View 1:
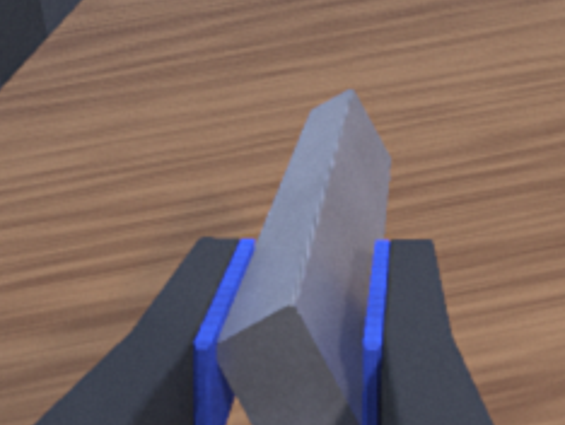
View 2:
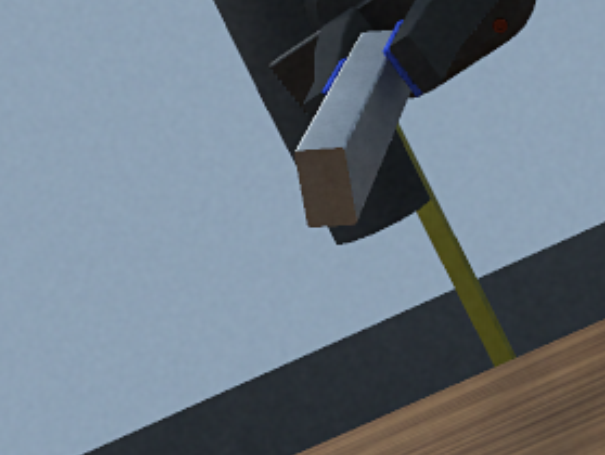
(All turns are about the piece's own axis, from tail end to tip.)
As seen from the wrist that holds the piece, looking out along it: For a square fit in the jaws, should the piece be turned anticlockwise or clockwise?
Clockwise
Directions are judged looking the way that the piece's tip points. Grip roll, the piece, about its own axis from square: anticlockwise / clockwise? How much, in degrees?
Anticlockwise, 29.0°
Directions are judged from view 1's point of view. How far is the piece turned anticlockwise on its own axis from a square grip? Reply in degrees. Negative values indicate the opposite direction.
29.0
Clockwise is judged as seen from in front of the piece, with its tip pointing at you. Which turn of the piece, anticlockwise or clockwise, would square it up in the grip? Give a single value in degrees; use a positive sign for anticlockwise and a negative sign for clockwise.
29.0
